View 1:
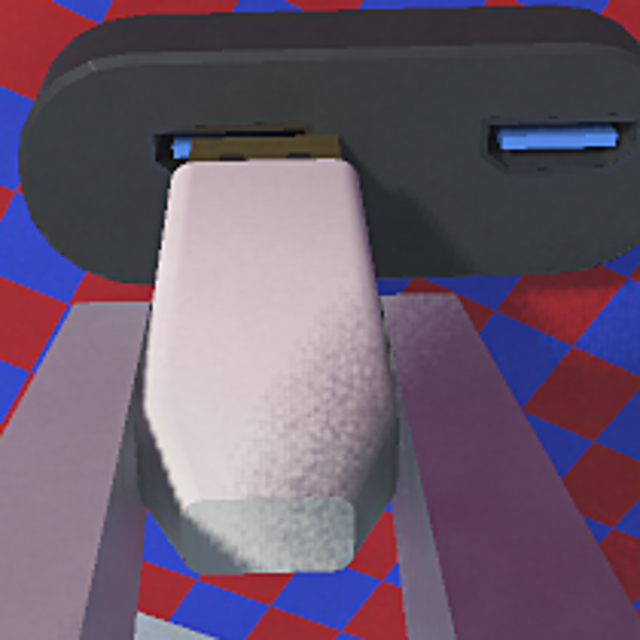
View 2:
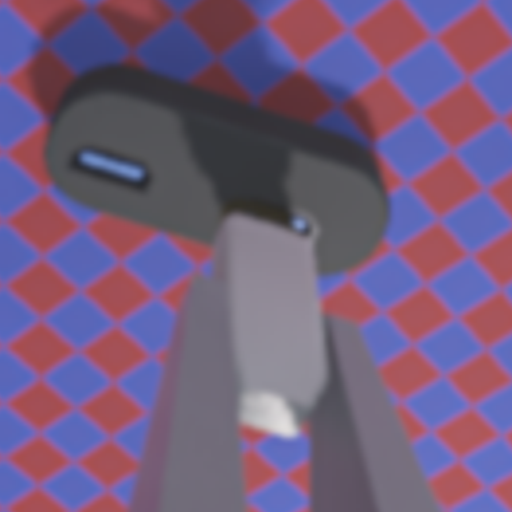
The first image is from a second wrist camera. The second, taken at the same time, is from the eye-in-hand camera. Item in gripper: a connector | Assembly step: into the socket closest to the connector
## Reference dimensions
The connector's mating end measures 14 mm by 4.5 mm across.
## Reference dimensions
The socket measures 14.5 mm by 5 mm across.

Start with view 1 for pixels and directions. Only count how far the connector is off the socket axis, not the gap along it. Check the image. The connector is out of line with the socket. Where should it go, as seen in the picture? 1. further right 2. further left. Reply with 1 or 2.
2

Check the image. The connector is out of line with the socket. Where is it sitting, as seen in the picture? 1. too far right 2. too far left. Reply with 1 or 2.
1

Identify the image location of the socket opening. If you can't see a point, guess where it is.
(230, 154)

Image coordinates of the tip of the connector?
(265, 156)

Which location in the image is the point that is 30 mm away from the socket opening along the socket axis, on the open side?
(219, 358)

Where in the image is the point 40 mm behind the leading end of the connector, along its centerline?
(267, 466)

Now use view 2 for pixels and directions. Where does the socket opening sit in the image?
(276, 220)

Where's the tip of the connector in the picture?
(260, 214)

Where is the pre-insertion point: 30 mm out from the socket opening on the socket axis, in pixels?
(285, 338)

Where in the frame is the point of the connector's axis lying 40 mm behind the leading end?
(268, 382)

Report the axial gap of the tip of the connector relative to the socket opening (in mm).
0 mm

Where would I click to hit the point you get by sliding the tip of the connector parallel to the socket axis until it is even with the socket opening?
(260, 213)

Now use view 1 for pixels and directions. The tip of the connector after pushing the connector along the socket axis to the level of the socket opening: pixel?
(265, 155)

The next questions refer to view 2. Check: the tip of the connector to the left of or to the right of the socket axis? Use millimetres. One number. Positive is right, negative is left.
-3
